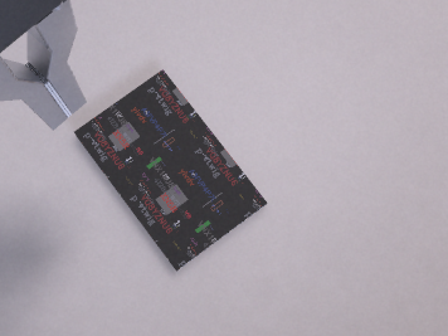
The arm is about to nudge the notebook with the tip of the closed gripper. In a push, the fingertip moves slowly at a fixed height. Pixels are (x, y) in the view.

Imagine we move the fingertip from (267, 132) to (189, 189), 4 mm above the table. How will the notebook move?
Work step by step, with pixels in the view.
In the view, it goes mostly left.
The center of mass is at (169, 168).
The push's line passes below the center of mass.
Pushing left, below the center of mass, turns it clockwise.
Answer: It slides, and turns clockwise by about 20° (seen from above).
